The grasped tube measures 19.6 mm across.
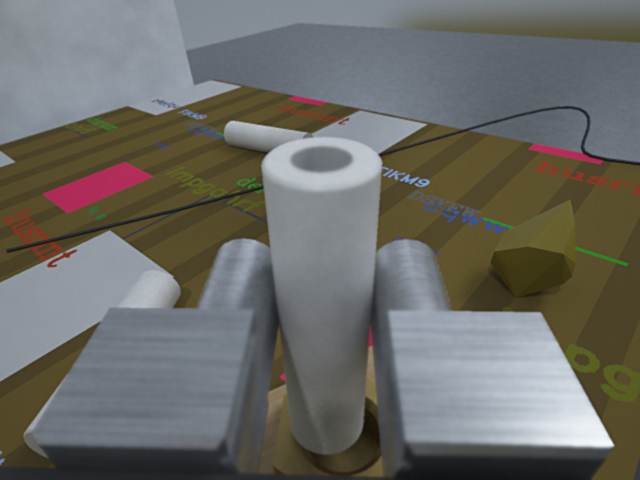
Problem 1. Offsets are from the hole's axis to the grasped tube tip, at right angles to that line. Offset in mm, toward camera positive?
-2 mm
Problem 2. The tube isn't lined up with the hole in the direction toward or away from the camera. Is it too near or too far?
Too far
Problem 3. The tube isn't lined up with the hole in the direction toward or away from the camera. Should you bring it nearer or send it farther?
Nearer
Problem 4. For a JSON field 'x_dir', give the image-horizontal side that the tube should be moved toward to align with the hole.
right
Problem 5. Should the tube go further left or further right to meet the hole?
right
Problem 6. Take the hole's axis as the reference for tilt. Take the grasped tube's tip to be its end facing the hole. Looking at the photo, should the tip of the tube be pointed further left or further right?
It should be pointed further right.
